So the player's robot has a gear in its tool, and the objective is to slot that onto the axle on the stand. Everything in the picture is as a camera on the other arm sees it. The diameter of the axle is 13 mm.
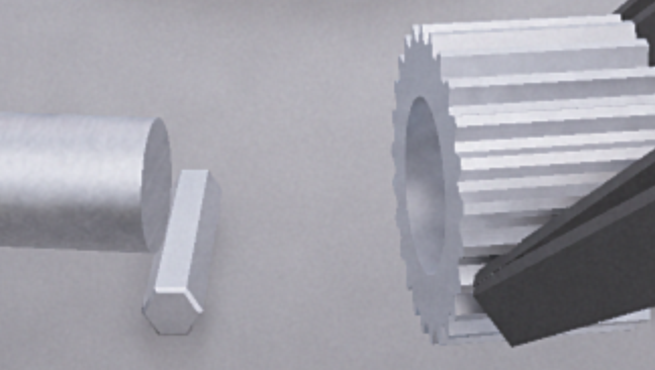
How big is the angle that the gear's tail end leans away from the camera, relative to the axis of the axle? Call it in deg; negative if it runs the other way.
15.0

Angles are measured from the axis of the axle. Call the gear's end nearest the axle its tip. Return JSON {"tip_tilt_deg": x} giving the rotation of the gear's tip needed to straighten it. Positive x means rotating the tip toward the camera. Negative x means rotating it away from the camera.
{"tip_tilt_deg": -15.0}

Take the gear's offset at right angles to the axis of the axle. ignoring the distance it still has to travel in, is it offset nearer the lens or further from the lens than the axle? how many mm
nearer the lens, 8.9 mm

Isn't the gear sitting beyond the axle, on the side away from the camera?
No

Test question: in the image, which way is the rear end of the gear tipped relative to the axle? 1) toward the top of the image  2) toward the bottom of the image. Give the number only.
1

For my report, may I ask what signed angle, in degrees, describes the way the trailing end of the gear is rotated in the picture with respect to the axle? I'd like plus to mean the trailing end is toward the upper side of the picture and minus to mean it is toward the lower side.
+6.1°

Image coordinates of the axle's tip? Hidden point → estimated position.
(156, 185)

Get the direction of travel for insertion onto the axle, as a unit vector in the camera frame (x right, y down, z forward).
[-0.99, -0.05, 0.12]

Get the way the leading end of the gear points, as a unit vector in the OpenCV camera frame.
[-0.99, 0.07, -0.13]

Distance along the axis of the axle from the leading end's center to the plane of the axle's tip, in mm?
25.8 mm

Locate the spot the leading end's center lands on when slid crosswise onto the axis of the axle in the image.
(427, 196)

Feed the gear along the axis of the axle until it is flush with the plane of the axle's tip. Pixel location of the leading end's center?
(135, 174)
